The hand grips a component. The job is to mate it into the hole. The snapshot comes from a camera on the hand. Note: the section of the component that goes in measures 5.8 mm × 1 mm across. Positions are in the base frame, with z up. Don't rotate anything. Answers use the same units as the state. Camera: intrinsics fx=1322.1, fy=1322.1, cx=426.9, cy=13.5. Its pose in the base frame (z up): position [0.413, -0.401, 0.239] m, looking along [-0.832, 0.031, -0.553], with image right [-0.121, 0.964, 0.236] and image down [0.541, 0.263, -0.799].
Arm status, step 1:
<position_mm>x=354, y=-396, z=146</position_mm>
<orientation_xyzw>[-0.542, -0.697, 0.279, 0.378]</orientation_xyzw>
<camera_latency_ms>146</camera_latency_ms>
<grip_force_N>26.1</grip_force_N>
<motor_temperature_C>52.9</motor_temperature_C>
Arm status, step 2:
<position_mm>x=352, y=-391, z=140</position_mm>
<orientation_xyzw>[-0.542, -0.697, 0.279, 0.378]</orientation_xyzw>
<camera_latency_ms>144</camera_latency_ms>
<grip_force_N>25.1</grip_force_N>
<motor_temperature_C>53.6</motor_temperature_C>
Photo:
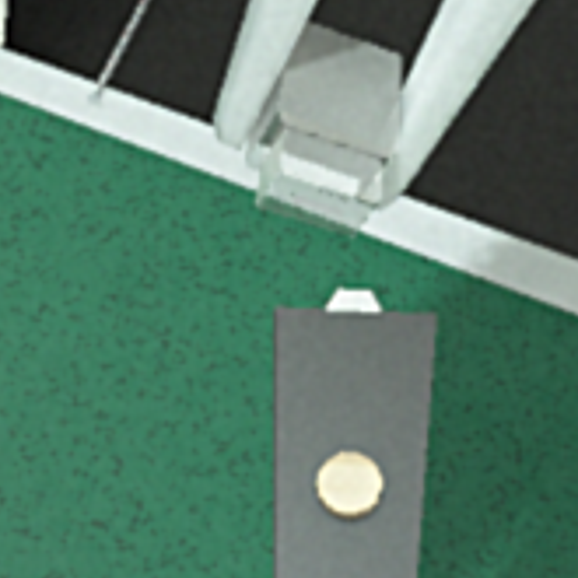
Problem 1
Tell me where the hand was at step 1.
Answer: x=354, y=-396, z=146
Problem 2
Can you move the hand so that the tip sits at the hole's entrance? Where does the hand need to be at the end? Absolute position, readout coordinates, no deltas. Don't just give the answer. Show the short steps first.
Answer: Now at x=352, y=-391, z=140
Move by x=-21, y=-6, z=-10
x: 352 - 21 = 331
y: -391 - 6 = -397
z: 140 - 10 = 130
So: x=331, y=-397, z=130
